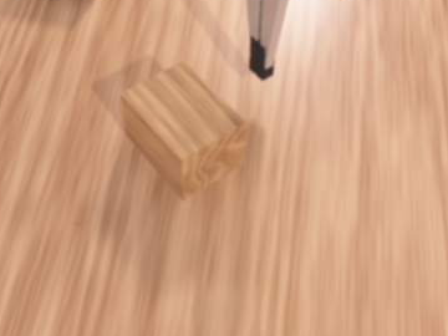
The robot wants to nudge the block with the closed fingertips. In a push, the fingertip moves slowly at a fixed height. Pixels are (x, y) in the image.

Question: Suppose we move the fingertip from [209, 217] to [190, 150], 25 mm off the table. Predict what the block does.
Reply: It slides along with almost no turn.
